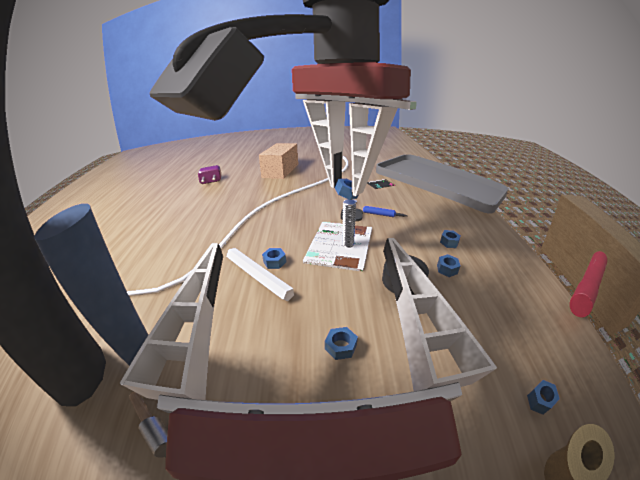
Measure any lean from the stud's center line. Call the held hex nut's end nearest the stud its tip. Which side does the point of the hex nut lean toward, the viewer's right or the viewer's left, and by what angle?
The viewer's left, 21°
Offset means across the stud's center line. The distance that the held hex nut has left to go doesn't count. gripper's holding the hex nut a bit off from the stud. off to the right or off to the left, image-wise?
to the left
